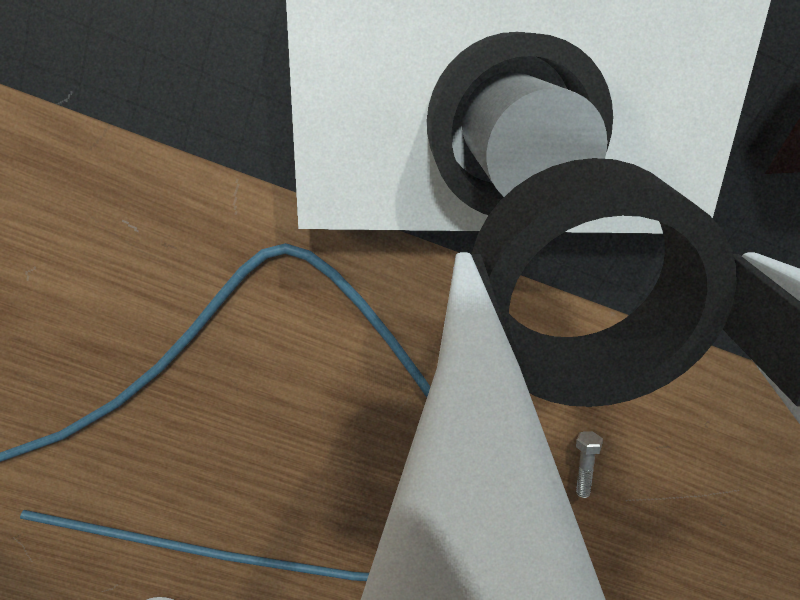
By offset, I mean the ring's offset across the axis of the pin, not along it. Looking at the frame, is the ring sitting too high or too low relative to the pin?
Too low
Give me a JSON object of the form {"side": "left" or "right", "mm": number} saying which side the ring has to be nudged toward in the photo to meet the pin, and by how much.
{"side": "left", "mm": 5}
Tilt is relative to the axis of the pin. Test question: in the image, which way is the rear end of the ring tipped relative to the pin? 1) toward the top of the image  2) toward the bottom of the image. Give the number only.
2
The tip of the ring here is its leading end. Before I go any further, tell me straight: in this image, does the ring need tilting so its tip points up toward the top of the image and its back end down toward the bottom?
No
